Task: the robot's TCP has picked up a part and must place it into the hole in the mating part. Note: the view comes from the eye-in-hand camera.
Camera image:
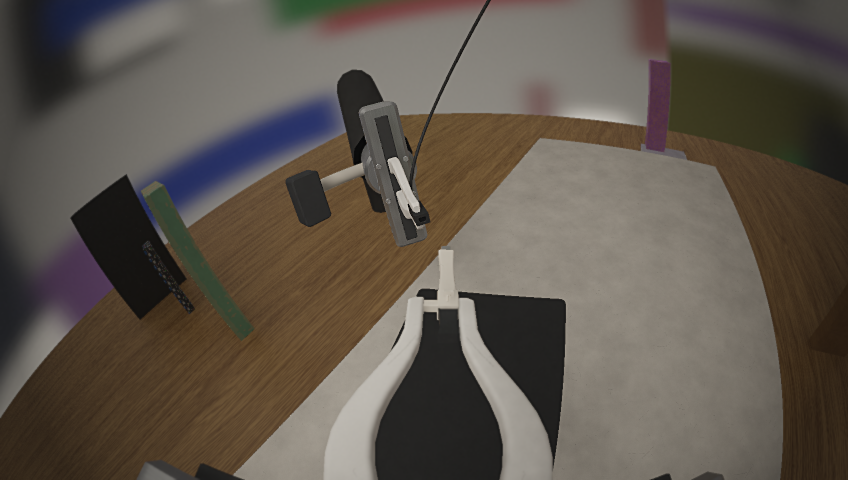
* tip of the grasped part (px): x=445, y=247
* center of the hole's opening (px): x=422, y=219
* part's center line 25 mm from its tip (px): x=446, y=274
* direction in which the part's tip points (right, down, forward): [0.04, -0.47, 0.88]
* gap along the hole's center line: 39.4 mm
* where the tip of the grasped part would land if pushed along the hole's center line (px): x=426, y=217

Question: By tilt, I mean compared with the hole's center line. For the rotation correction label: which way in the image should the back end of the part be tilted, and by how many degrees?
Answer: Right, 16.6°

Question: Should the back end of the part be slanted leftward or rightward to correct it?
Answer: It should be slanted rightward.

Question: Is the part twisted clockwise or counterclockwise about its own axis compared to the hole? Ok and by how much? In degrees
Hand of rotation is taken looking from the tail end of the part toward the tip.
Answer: Hard to tell from this view: probably between 27.0° clockwise and 8.0° counterclockwise. I'd look again from closer, or from another side.
